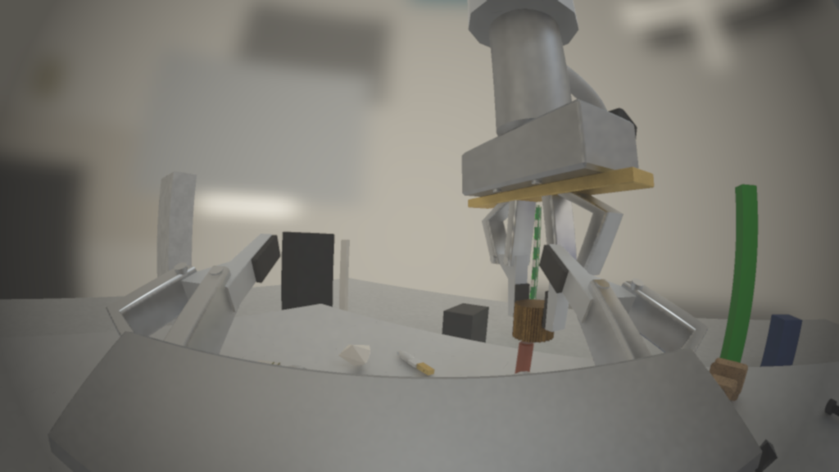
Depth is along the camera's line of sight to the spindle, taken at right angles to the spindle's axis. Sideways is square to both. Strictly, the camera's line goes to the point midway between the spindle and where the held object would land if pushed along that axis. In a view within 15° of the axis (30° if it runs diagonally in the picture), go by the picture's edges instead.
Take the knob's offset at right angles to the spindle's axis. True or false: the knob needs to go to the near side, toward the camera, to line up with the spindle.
False
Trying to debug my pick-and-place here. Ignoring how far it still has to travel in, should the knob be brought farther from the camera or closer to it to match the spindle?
Farther
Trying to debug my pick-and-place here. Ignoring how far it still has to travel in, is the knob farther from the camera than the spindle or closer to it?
Closer
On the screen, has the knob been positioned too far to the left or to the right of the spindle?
It has been positioned too far to the right.
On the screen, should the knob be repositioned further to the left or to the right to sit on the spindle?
It should be repositioned further to the left.
